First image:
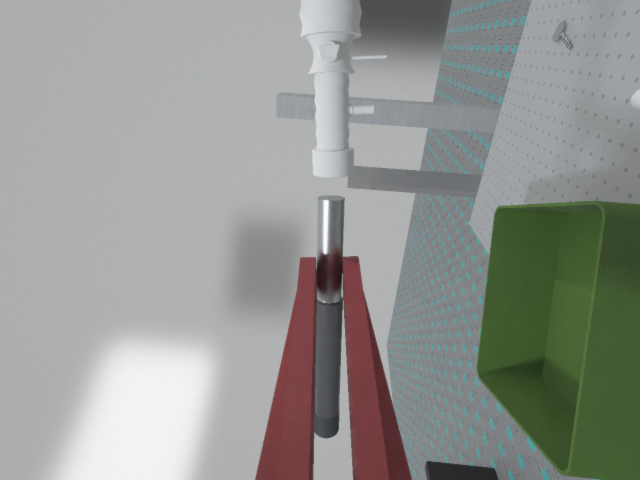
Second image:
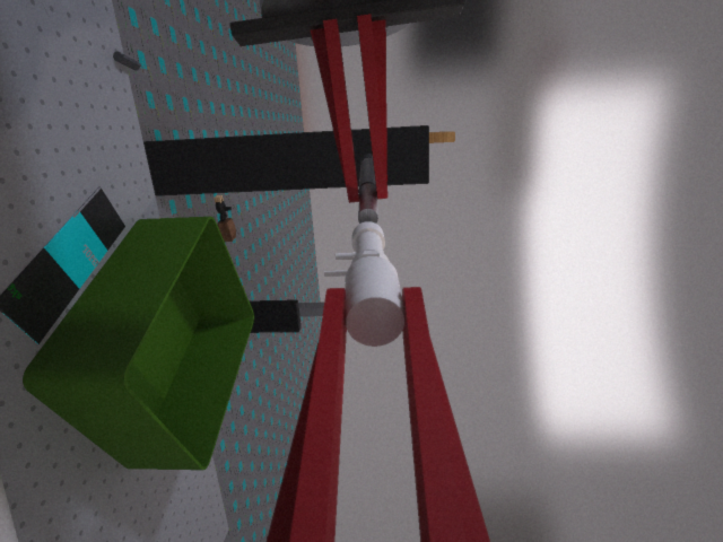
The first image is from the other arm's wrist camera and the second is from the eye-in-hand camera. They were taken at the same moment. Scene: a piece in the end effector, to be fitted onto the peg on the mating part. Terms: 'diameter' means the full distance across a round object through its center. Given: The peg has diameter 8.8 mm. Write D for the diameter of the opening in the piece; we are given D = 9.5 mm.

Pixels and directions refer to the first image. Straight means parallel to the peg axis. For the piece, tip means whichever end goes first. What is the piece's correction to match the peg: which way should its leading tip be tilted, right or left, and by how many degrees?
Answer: Left, 2.4 degrees

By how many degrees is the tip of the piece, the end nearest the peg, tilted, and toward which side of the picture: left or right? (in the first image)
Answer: 2.4° to the right

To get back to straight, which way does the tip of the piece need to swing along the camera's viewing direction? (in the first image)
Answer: Toward the camera

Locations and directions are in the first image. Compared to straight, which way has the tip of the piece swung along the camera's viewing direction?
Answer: Away from the camera

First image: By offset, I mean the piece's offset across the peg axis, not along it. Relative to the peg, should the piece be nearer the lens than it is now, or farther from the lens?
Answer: Nearer

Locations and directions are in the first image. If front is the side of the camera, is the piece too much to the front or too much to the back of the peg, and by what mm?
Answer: Too much to the back, 5 mm.
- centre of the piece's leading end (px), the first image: (333, 174)
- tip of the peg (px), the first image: (331, 197)
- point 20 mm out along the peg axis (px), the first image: (332, 133)
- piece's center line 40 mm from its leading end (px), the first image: (330, 36)
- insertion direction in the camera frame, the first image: [-0.01, 0.95, 0.31]
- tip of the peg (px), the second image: (368, 218)
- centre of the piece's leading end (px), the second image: (367, 236)
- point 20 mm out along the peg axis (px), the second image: (367, 237)
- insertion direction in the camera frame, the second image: [0.01, -0.49, 0.87]
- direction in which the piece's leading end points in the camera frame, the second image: [-0.02, -0.44, 0.90]
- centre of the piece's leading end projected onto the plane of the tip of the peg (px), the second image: (368, 229)
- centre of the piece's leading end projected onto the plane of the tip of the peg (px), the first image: (332, 194)

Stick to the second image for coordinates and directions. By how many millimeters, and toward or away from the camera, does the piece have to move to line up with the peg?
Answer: 5 mm toward the camera.

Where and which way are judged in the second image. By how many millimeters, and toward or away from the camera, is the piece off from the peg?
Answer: 5 mm away from the camera.
